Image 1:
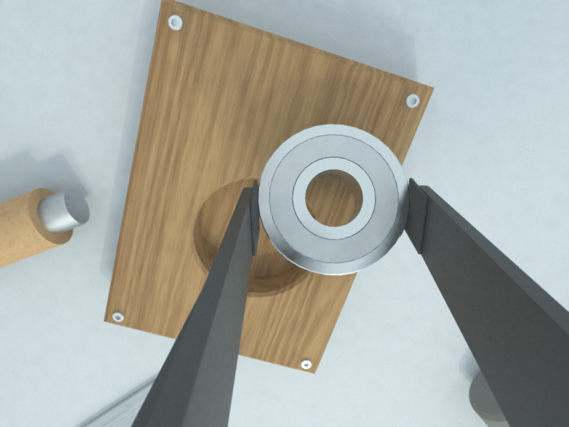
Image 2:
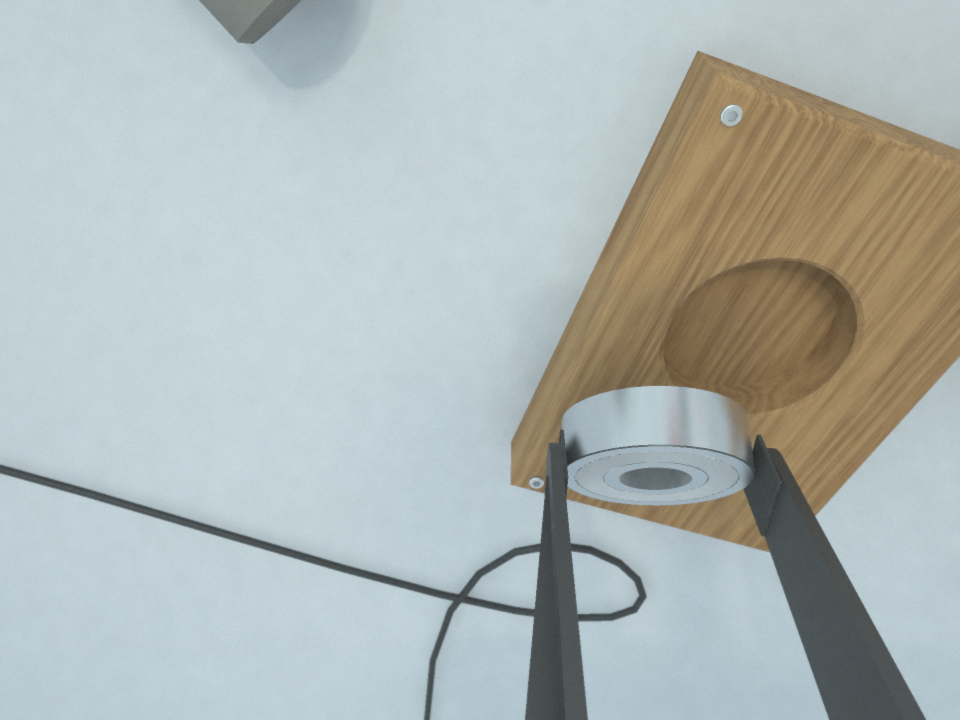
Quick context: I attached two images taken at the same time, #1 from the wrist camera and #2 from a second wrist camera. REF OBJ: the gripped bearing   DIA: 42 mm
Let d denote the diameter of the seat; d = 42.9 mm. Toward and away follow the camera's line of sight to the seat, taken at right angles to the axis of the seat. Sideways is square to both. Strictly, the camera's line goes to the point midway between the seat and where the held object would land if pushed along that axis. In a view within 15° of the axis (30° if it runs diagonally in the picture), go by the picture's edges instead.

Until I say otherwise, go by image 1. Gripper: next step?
Tilt the gripped bearing's back end 27° away from the camera, pivoting on its leading end. Shift the gripped bearing 23.5 mm left and 16.2 mm away from the camera. Then slide it straight in.
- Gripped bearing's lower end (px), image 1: [328, 203]
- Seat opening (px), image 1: [255, 240]
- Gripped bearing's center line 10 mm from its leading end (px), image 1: [332, 199]
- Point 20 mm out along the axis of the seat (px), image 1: [251, 268]
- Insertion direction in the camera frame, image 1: [0.00, -0.36, 0.93]
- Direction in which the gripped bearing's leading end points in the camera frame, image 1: [-0.02, 0.10, 0.99]
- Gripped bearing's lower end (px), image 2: [652, 424]
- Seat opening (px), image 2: [759, 346]
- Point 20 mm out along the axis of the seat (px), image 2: [786, 401]
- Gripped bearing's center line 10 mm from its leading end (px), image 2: [654, 465]
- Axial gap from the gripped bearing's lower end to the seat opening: 9.6 mm
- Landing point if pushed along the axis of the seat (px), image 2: [646, 398]
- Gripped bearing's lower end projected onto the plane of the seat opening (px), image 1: [325, 193]
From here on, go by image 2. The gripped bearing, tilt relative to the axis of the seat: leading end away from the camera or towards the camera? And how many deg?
24° towards
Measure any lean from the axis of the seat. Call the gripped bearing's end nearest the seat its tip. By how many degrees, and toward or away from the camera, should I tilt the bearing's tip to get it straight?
24 degrees, away from the camera.
